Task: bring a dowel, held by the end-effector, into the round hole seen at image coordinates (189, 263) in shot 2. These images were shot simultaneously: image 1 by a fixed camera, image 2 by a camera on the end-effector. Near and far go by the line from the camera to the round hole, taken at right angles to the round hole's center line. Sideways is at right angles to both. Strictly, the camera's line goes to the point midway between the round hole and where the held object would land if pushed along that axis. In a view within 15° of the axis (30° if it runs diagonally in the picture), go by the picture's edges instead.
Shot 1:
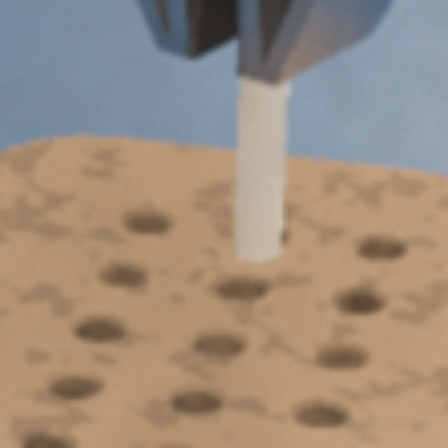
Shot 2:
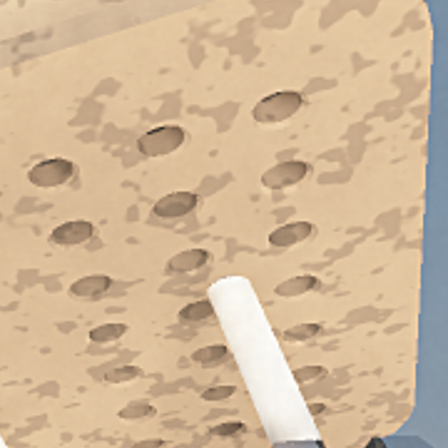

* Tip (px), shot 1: (256, 258)
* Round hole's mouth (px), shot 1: (219, 341)
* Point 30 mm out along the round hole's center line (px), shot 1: (231, 44)
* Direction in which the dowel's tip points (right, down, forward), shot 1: [-0.05, 0.90, 0.43]
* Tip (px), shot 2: (225, 282)
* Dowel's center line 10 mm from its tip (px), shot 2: (262, 365)
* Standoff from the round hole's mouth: 6.4 mm
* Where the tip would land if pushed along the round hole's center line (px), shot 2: (205, 234)
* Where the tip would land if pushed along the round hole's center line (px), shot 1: (253, 320)

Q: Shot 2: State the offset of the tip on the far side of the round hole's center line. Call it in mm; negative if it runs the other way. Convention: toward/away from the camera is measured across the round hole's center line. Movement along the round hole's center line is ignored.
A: -4.7

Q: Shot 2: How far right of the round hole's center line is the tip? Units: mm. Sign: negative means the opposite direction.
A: 2.8

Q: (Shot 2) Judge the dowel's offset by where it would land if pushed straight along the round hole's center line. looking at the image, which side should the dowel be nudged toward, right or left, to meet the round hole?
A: left

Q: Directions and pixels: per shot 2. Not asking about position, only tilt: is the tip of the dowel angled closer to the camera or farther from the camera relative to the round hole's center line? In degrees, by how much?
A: 1° closer
